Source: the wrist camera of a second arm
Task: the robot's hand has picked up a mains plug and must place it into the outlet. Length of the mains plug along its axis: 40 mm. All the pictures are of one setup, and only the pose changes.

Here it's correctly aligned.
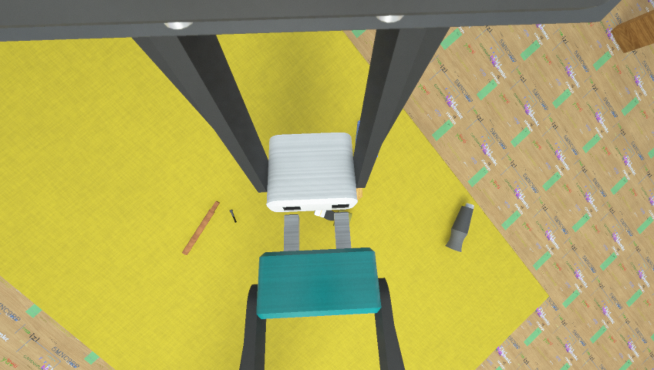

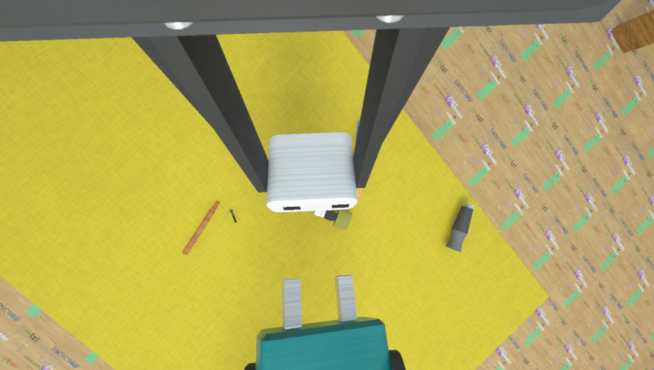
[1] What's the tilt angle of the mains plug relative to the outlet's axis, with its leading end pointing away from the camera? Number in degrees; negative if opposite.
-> 0

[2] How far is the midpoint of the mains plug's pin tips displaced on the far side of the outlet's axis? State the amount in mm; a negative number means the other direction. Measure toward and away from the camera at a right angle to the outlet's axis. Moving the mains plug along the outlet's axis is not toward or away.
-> -2.1
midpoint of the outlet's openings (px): (316, 207)
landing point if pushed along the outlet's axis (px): (315, 205)
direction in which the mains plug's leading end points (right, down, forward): [-0.08, -0.92, 0.38]

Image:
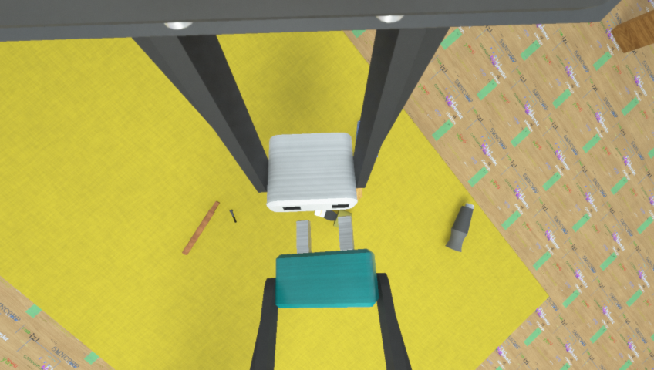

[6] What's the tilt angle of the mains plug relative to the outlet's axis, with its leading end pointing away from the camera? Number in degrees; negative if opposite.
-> -5

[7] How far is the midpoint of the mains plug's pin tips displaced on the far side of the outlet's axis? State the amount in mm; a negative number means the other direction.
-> +15.8

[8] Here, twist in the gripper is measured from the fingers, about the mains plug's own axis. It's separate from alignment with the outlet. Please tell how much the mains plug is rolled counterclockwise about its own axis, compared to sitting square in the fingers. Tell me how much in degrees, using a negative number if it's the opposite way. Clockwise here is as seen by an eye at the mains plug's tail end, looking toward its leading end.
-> +16
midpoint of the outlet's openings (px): (316, 207)
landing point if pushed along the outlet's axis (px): (323, 216)
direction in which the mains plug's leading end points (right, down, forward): [-0.05, -0.95, 0.31]

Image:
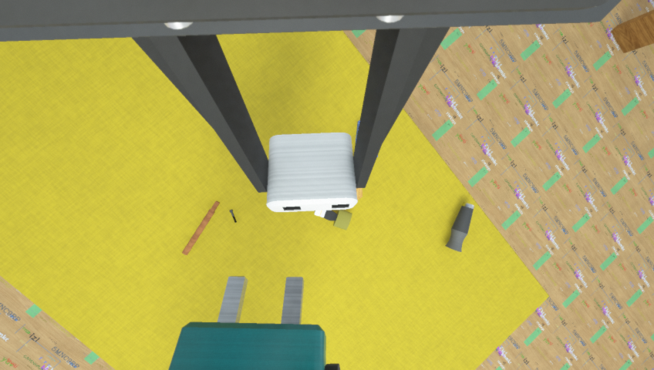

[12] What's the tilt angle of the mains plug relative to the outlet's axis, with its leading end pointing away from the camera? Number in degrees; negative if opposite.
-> +14

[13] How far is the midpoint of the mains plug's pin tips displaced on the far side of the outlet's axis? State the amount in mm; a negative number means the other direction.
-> -4.7
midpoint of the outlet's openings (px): (316, 207)
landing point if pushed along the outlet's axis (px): (269, 204)
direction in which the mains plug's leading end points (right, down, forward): [0.02, -0.80, 0.60]
